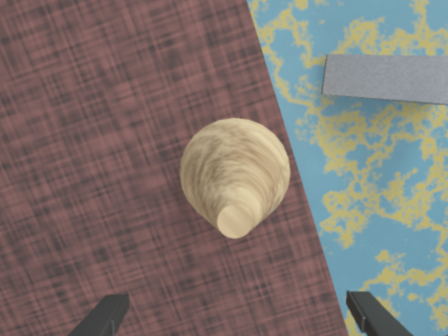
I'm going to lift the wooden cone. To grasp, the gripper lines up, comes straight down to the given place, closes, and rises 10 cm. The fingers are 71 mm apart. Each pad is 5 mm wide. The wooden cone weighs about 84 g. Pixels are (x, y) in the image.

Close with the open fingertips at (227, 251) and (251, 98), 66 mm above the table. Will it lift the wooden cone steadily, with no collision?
Yes
